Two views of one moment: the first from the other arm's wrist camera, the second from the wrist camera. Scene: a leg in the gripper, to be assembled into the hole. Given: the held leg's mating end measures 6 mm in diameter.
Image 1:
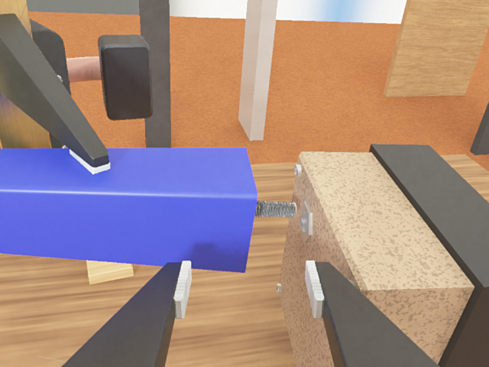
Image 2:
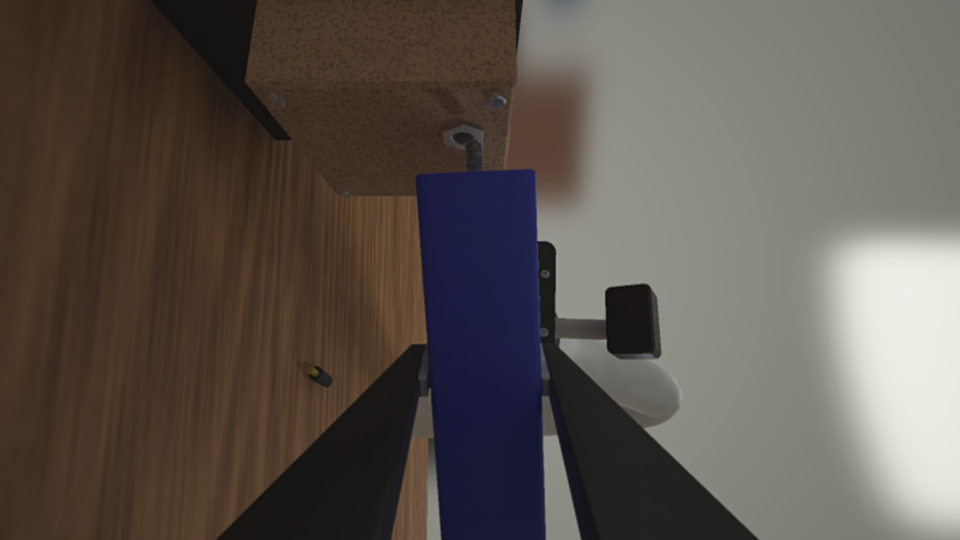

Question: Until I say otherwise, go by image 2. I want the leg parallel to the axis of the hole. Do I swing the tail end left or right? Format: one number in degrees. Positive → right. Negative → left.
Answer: -3
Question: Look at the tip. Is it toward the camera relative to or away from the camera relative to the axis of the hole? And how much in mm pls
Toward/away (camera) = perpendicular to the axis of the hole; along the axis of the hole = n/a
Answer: 2.4 mm toward
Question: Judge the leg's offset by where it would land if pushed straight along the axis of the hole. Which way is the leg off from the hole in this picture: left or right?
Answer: right
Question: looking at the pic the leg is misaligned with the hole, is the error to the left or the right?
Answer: to the right
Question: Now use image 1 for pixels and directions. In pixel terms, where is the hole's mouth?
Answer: (303, 221)
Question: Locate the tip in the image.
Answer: (294, 210)
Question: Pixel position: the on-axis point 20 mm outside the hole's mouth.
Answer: (248, 222)
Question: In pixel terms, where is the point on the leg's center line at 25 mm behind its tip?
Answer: (225, 207)
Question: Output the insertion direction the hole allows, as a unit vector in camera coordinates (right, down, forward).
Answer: [0.99, 0.00, 0.14]
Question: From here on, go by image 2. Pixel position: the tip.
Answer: (473, 144)
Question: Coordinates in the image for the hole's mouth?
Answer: (462, 138)
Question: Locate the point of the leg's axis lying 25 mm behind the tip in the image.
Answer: (477, 218)
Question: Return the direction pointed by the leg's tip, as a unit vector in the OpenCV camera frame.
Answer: [-0.05, -0.97, 0.24]
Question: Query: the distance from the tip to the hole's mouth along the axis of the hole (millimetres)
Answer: 3.5
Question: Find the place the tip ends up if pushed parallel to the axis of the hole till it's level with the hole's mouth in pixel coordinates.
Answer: (473, 134)
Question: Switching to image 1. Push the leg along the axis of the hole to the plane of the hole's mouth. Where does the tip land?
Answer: (303, 209)
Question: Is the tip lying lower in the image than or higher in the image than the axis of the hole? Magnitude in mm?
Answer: 4.2 mm higher
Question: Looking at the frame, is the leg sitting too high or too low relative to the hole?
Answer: Too high
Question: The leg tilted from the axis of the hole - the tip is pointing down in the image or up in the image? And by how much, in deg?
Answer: 2° down
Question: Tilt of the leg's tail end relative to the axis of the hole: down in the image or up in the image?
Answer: Up
